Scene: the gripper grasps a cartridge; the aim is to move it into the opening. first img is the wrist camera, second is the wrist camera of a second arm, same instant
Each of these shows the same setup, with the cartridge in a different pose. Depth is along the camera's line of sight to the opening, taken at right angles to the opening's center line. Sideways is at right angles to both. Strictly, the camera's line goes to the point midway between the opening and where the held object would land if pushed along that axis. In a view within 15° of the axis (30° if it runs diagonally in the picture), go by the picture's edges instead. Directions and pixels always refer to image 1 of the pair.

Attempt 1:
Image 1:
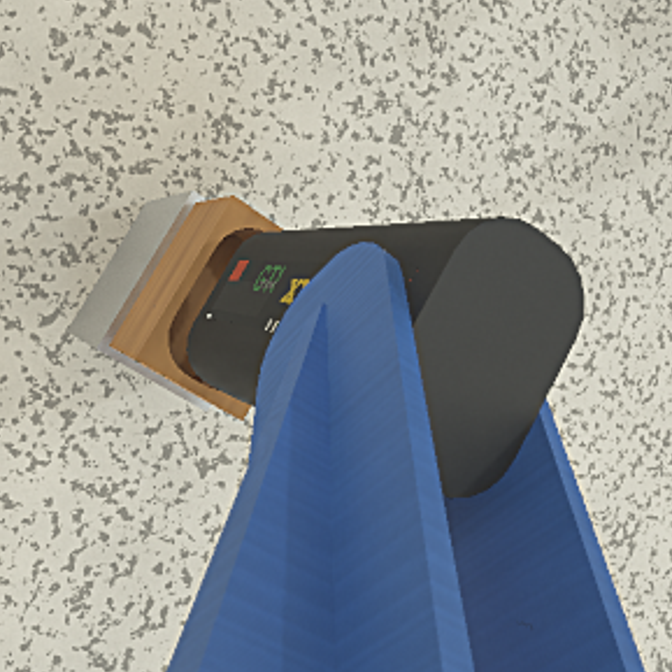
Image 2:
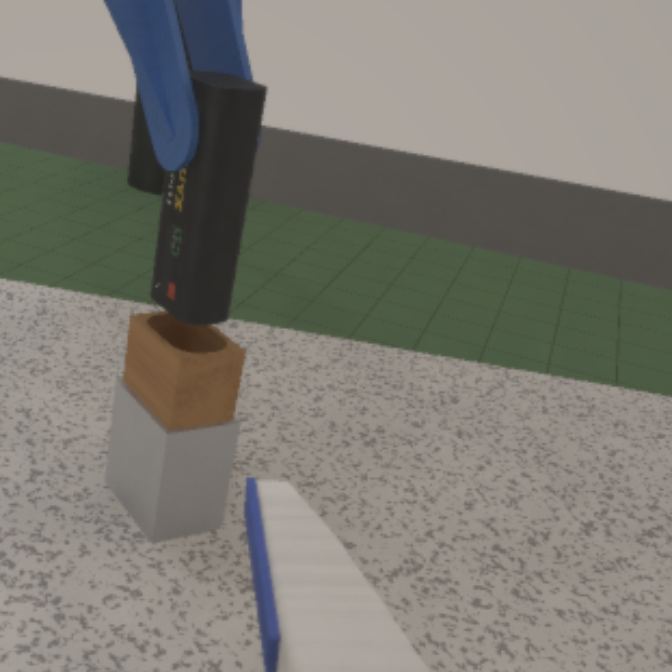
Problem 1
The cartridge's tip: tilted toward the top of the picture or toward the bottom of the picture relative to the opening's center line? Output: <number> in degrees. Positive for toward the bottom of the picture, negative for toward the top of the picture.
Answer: 0

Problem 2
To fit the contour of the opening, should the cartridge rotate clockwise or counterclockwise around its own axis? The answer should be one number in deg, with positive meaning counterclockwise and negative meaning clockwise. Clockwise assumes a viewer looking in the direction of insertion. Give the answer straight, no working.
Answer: 0
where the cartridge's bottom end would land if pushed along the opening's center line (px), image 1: [239, 311]
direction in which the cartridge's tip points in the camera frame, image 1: [-0.39, -0.06, 0.92]
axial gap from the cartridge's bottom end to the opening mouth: 8.9 mm

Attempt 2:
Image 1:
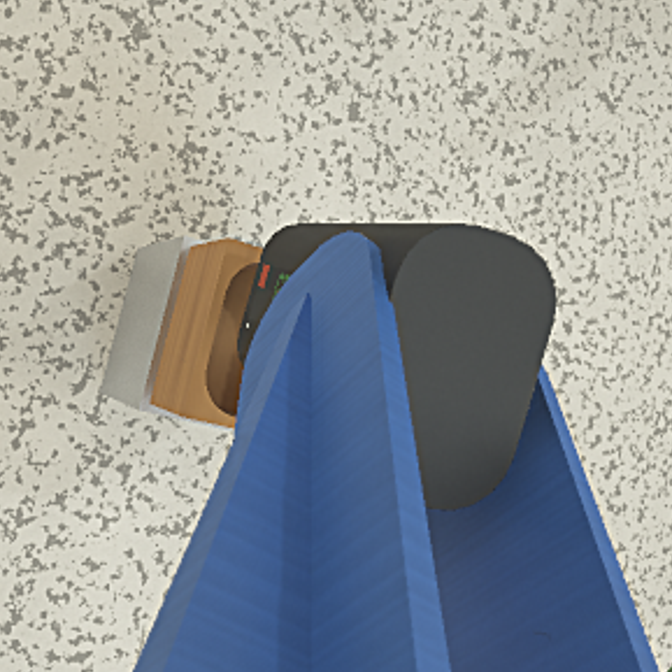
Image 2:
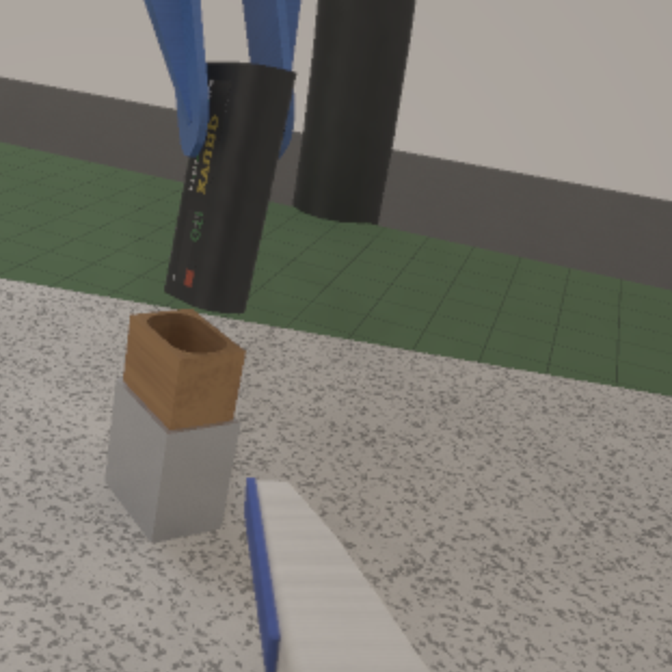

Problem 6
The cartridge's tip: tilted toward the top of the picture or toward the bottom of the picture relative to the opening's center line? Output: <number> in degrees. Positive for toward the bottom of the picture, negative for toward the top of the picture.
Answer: -6

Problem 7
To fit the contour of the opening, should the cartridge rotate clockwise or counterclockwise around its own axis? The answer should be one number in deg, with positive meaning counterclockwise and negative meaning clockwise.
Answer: 0
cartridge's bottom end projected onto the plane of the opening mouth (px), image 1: [270, 307]
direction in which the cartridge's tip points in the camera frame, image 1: [-0.23, -0.09, 0.97]
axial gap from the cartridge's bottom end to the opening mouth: 13.3 mm

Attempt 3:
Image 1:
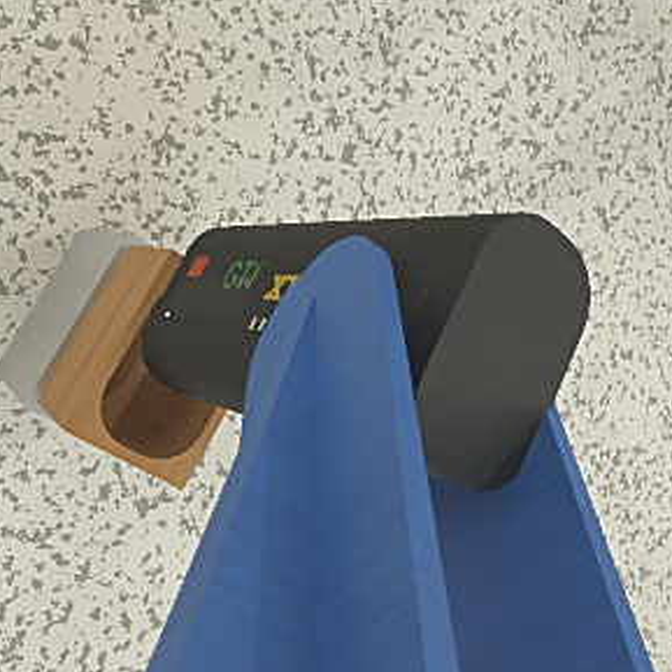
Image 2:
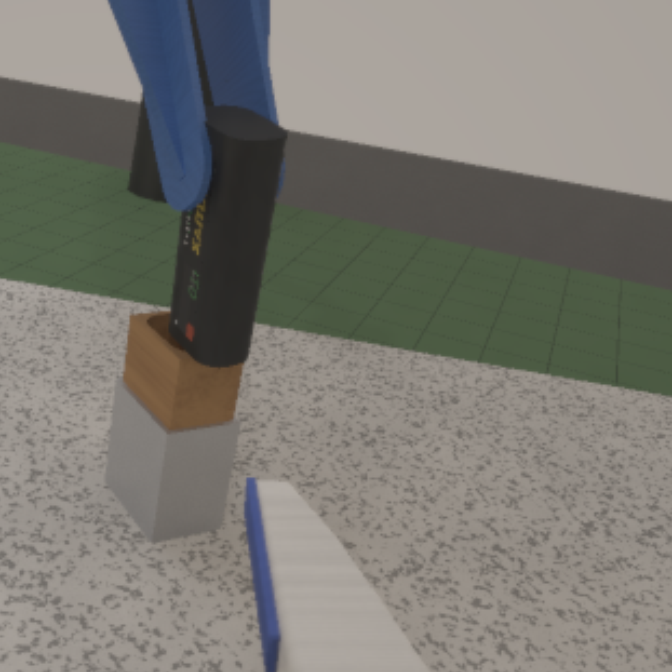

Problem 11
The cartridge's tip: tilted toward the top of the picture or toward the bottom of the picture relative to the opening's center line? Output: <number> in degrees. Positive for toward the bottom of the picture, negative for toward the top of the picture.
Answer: 4

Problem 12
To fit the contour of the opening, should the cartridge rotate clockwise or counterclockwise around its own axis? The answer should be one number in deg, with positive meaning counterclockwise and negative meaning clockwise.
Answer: 0
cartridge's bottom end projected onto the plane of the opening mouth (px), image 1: [206, 310]
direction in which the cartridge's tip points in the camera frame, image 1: [-0.54, -0.05, 0.84]
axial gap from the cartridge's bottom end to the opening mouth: 1.7 mm

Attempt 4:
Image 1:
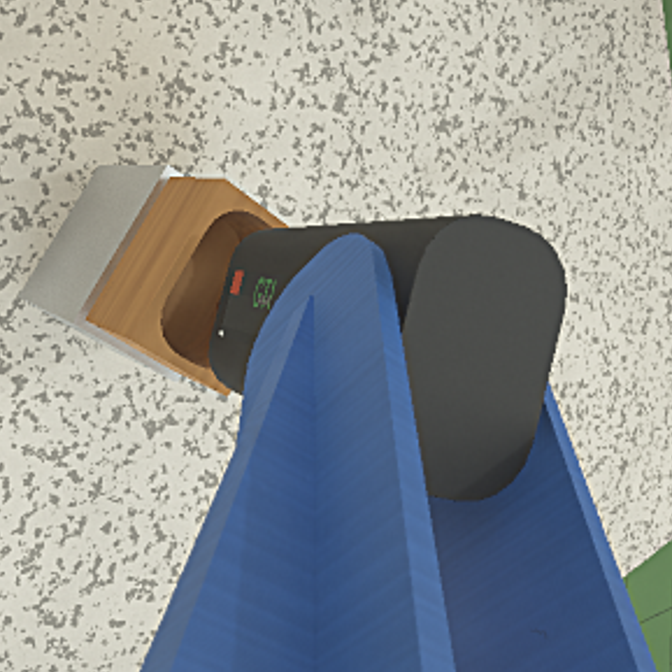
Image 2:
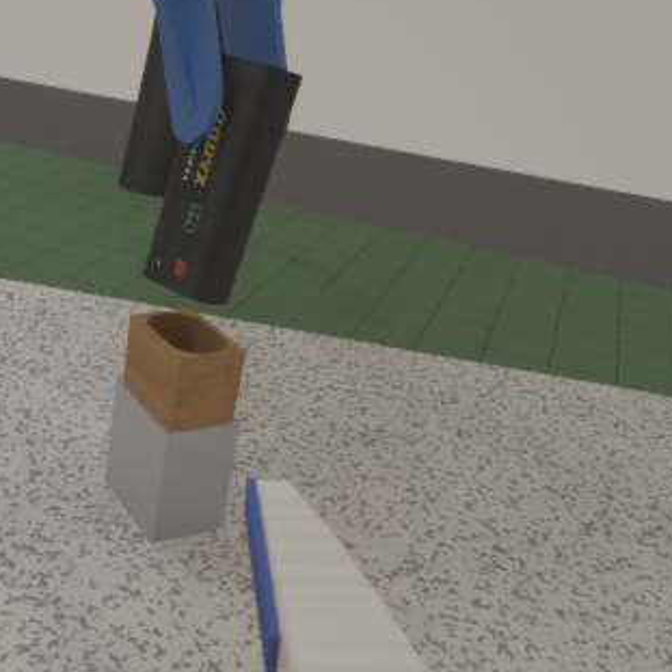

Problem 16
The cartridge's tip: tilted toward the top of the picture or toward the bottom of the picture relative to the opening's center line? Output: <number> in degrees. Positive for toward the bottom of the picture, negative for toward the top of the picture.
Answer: 1

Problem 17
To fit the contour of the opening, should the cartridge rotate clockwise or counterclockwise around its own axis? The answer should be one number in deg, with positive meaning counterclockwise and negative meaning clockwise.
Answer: -17
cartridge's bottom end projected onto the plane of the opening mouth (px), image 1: [229, 302]
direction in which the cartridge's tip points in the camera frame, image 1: [-0.34, -0.06, 0.94]
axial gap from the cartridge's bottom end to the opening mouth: 14.5 mm
